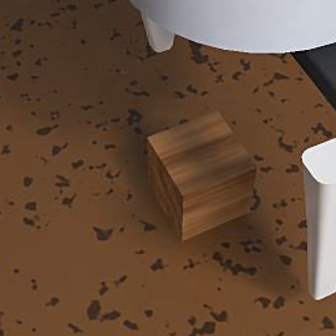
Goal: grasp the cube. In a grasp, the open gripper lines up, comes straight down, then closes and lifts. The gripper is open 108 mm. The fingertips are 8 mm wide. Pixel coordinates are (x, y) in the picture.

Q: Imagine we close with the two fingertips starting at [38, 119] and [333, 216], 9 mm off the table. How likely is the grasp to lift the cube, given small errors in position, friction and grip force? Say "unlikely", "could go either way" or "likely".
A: likely
